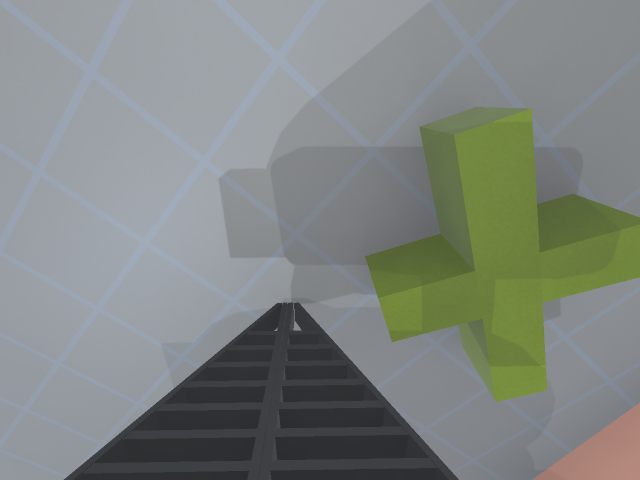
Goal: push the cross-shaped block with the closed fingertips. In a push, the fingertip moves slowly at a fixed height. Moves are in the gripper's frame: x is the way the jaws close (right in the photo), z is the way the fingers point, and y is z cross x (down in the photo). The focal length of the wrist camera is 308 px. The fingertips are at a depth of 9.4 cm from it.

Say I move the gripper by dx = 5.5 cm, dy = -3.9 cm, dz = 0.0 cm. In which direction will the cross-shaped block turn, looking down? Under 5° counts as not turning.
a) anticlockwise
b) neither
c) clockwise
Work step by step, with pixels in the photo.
The push goes from [288, 311] to [496, 183].
In the photo, it goes mostly right.
The center of mass is at [486, 264]. Projected to the push's height, it's at [477, 255].
The push's line passes above the center of mass.
Pushing right, above the center of mass, turns it clockwise.
Answer: c

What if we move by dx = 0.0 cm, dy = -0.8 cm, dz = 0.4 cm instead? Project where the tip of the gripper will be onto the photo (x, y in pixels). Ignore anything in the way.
[288, 281]

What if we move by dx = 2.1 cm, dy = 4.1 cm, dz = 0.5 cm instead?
[350, 392]
